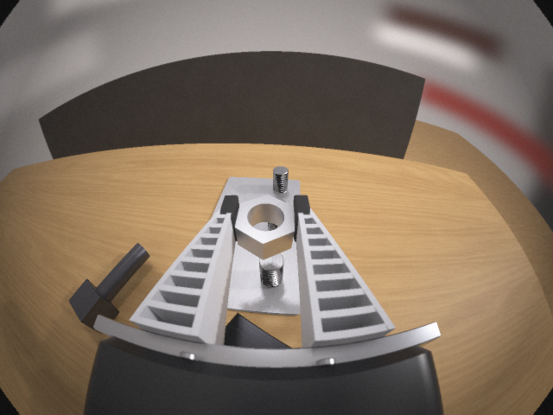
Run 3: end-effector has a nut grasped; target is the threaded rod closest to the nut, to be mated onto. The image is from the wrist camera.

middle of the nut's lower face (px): x=265, y=234
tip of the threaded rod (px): x=271, y=259
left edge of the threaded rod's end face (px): x=259, y=259
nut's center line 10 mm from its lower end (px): x=265, y=221
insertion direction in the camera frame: [-0.02, 0.75, 0.66]
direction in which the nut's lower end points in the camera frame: [-0.05, 0.70, 0.71]
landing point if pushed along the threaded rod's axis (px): x=266, y=265
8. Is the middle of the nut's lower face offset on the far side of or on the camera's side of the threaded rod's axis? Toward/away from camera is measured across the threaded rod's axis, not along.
camera's side
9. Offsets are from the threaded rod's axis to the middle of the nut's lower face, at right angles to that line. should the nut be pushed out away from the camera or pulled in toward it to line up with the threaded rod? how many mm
pushed out away from the camera, 4 mm
